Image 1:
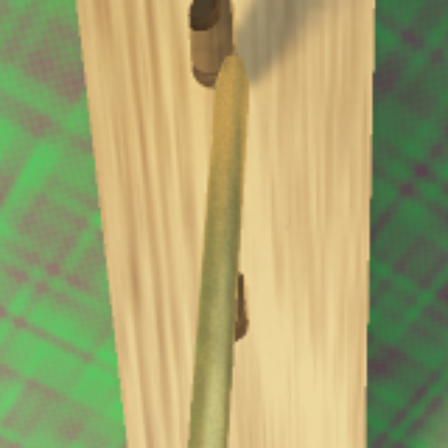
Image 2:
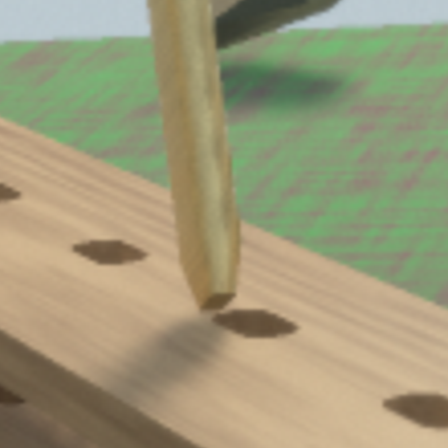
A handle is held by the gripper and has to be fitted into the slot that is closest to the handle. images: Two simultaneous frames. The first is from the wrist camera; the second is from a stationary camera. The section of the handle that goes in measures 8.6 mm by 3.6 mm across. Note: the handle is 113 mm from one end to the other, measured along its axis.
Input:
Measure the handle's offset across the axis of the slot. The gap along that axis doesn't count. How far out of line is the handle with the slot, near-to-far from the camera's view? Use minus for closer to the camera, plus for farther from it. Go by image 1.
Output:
+3.3 mm
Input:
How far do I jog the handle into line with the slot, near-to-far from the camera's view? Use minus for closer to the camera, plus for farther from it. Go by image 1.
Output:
-3.3 mm
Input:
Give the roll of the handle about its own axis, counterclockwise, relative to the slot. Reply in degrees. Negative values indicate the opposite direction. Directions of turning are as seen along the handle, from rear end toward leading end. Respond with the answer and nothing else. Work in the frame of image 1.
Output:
-6
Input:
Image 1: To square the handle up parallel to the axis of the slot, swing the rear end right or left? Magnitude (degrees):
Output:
right, 15°
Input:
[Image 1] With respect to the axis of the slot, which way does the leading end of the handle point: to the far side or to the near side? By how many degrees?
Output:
near side, 27°
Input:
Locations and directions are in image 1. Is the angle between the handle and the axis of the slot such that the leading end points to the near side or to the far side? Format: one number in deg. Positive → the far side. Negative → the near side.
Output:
-27
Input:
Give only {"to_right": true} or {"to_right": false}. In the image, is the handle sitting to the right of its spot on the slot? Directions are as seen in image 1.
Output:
{"to_right": true}
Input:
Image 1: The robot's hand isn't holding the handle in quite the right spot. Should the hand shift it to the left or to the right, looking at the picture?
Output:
It should shift it to the left.
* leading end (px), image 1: (232, 73)
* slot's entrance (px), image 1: (213, 40)
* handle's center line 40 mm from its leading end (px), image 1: (209, 420)
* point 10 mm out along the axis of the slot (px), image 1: (221, 73)
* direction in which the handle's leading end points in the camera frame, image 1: [0.06, -0.93, 0.37]
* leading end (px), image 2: (217, 302)
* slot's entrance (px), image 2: (254, 323)
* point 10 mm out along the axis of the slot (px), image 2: (244, 197)
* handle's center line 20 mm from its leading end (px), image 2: (186, 61)
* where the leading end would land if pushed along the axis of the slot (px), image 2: (218, 319)
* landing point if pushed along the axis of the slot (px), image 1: (231, 68)
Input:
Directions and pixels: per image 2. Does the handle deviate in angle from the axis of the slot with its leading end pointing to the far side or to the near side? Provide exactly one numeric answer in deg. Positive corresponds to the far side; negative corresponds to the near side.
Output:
-30
